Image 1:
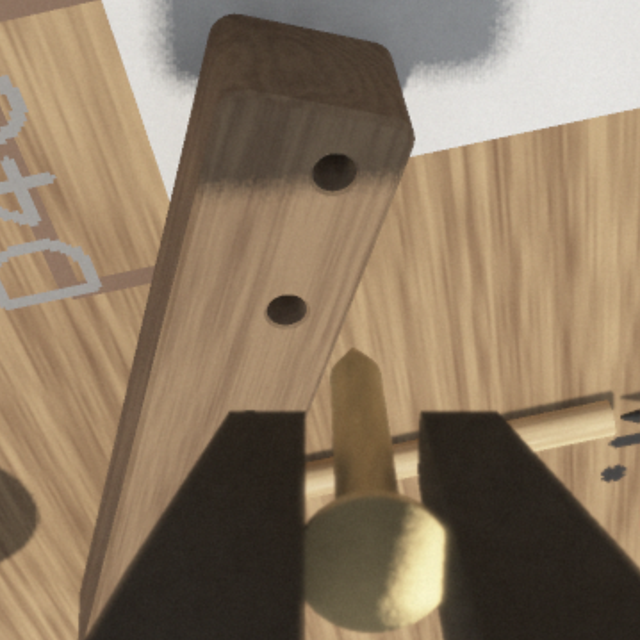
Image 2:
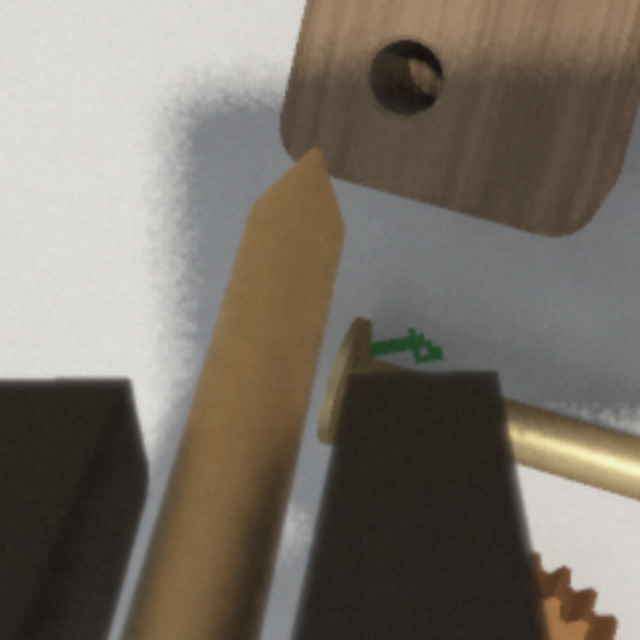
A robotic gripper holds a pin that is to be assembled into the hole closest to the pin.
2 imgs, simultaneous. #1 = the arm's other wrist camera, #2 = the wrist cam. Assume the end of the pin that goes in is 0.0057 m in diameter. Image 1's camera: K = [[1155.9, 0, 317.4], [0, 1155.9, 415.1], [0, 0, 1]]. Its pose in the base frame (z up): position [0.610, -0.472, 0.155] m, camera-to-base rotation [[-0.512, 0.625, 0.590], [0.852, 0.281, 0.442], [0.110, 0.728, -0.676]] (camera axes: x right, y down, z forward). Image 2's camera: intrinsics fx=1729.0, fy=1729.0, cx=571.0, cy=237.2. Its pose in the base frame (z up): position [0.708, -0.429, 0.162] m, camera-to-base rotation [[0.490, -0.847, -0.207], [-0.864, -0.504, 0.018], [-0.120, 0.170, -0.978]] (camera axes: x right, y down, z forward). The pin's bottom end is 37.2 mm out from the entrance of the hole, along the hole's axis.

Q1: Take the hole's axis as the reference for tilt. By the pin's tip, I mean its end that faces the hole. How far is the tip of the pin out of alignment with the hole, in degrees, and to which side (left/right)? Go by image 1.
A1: 2 degrees, right
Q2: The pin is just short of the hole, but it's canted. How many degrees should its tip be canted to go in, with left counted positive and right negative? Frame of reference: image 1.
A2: +2°
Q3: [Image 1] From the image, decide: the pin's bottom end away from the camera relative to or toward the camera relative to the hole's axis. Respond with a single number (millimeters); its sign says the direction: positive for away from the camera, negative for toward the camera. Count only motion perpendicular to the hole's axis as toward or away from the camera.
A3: -2.1
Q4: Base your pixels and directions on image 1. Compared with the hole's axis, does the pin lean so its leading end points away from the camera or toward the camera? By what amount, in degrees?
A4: away, 24°
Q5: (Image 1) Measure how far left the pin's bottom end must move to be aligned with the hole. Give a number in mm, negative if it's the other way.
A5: -2.0
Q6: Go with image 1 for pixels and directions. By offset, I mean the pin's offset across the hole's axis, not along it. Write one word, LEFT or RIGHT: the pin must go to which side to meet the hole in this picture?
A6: RIGHT
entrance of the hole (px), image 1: (334, 174)
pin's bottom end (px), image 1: (353, 350)
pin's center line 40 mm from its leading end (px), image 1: (368, 517)
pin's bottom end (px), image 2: (315, 153)
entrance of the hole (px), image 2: (405, 78)
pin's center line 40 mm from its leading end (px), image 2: (194, 626)
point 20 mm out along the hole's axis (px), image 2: (345, 100)
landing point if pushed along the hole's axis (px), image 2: (433, 99)
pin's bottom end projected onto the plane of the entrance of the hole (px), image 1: (318, 165)
